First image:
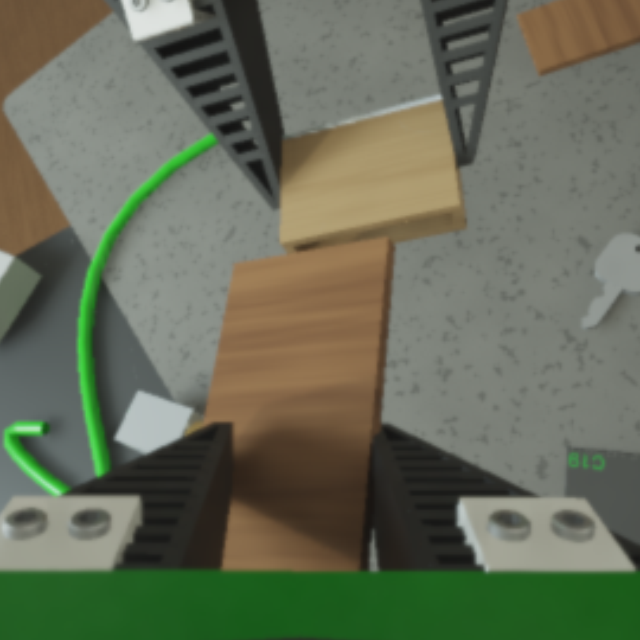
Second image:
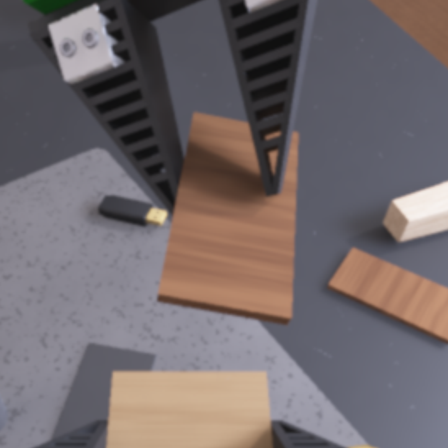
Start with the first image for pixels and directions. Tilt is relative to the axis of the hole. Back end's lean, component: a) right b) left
b
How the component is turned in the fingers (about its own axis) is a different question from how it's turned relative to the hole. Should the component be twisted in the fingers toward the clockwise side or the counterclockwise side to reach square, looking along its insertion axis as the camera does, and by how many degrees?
the clockwise side, 29 degrees
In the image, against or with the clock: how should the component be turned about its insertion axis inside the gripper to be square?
with the clock
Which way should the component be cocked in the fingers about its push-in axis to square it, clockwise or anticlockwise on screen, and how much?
clockwise, 29°
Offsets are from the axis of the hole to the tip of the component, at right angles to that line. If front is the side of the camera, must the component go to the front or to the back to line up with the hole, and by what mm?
To the back, 14.0 mm.
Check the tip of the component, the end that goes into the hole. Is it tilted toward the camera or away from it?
Toward the camera
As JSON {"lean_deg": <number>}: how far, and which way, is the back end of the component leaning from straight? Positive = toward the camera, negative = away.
{"lean_deg": -2}
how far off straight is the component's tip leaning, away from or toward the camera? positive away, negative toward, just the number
-2°
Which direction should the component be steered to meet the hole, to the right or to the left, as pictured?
It should be steered to the right.
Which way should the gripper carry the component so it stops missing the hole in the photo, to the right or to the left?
It should carry it to the right.
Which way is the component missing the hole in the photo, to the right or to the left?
It's missing it to the left.
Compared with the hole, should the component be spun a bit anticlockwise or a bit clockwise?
clockwise
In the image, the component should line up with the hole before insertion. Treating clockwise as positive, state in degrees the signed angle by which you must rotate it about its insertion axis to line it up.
+7°
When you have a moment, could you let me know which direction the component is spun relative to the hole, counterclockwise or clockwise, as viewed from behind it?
Counterclockwise
